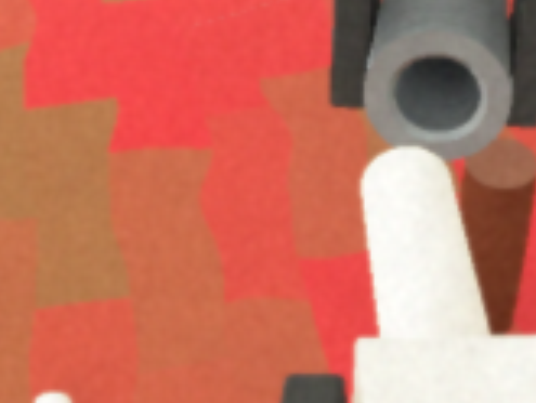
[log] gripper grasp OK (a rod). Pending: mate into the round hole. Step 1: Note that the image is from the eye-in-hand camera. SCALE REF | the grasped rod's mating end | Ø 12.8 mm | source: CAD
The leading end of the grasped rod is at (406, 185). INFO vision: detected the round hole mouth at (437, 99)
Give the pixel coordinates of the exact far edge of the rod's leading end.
(403, 221)
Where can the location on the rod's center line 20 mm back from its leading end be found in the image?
(422, 270)
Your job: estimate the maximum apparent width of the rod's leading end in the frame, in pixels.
89
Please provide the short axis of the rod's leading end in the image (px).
73
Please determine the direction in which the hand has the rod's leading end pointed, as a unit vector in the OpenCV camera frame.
[-0.17, -0.61, 0.78]
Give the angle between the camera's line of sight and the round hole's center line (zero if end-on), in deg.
30
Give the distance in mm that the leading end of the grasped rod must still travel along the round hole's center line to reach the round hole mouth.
18 mm
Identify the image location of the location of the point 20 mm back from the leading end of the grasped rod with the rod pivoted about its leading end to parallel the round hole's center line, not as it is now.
(396, 273)
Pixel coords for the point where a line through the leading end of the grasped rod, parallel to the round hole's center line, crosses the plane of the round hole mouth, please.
(414, 121)
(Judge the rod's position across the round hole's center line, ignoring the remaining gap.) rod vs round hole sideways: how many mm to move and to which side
3 mm, right
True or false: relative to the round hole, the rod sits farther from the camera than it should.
True
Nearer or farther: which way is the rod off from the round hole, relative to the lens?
Farther
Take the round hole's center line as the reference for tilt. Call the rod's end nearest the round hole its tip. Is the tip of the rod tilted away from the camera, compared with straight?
Yes
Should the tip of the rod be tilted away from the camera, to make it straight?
No
